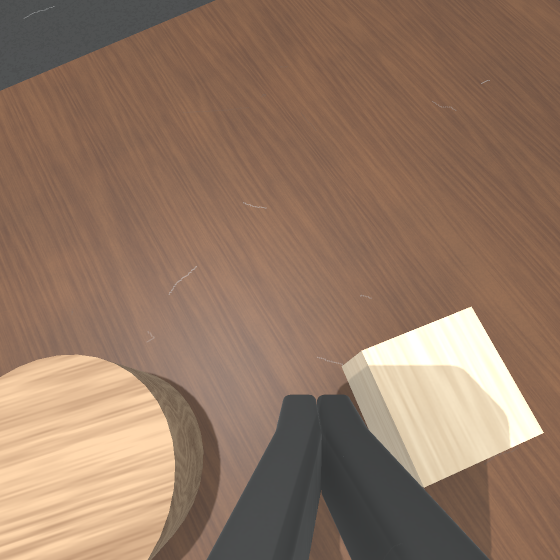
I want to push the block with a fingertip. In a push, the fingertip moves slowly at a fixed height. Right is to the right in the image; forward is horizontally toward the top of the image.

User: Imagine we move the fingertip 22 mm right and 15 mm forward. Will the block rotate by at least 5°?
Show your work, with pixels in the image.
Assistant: The push goes from (316, 428) to (388, 376).
In the image, it goes mostly right.
The center of mass is at (424, 393). Projected to the push's height, it's at (440, 391).
The push's line passes above the center of mass.
Pushing right, above the center of mass, turns it clockwise.
Answer: Yes.

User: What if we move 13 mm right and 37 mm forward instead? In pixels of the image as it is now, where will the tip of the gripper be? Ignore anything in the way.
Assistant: (353, 304)

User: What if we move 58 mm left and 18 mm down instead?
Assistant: (135, 426)

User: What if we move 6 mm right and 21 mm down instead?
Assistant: (329, 426)
